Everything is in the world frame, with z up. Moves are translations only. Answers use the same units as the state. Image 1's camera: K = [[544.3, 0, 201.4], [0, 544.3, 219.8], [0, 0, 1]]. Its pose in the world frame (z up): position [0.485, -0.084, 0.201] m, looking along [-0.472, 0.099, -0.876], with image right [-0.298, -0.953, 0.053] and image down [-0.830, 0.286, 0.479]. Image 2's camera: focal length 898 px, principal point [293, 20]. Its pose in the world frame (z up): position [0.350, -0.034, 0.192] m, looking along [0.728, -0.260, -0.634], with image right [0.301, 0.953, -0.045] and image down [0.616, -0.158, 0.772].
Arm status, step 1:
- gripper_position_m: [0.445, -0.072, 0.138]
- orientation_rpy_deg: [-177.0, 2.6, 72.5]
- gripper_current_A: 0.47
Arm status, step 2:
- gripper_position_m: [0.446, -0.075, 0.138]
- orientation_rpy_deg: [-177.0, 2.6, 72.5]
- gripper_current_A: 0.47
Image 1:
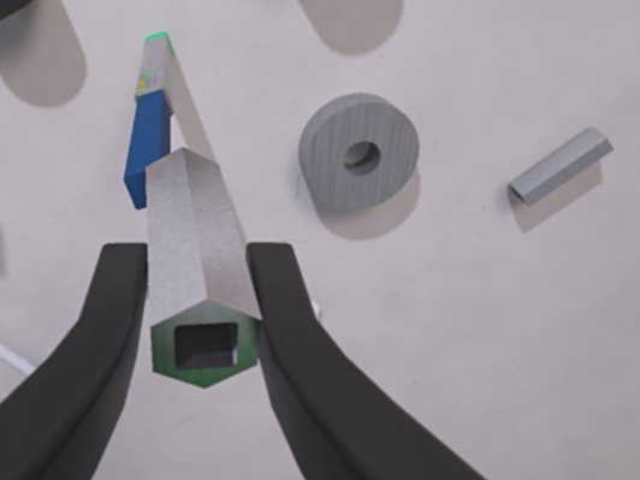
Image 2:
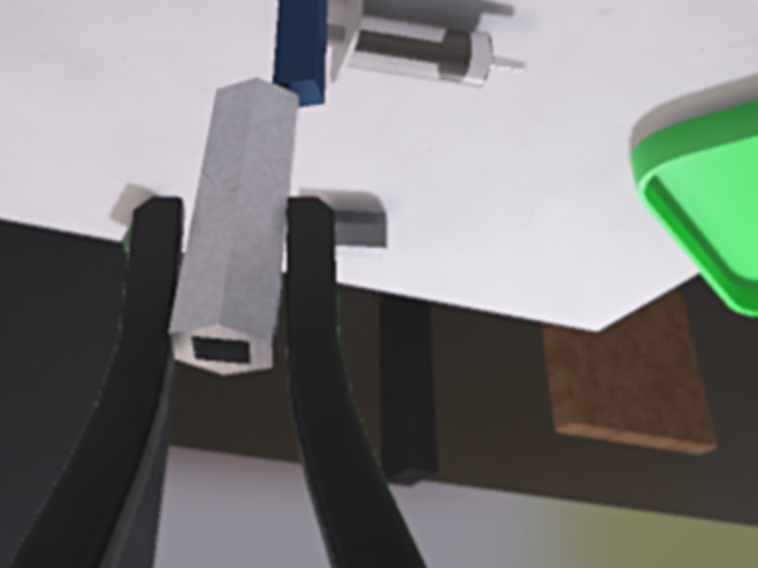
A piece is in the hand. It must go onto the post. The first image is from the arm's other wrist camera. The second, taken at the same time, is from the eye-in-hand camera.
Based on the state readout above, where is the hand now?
[0.446, -0.075, 0.138]
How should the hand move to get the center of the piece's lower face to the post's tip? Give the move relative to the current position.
[0.000, 0.006, -0.001]
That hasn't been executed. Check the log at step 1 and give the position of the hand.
[0.445, -0.072, 0.138]
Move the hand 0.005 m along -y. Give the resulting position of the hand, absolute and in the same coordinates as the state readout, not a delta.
[0.446, -0.080, 0.138]
